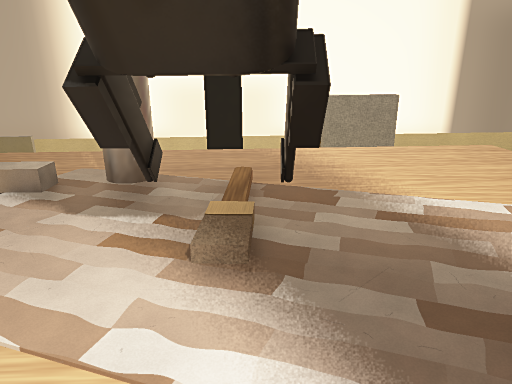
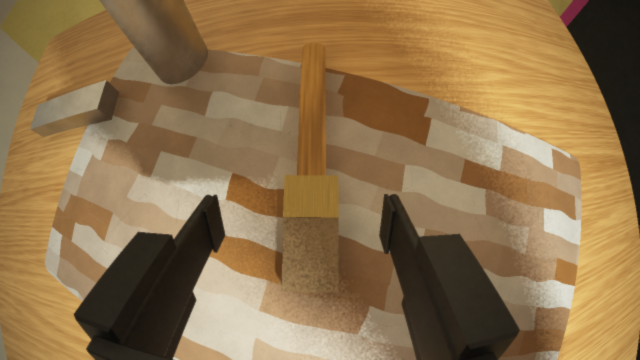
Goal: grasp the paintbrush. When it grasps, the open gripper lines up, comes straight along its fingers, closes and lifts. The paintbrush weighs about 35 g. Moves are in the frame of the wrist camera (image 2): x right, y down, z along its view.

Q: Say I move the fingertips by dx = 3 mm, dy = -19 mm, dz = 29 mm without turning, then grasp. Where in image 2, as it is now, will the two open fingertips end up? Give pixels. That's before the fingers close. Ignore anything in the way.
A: (242, 176) and (375, 176)

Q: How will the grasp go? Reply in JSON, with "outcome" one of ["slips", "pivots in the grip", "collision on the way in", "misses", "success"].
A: {"outcome": "misses"}
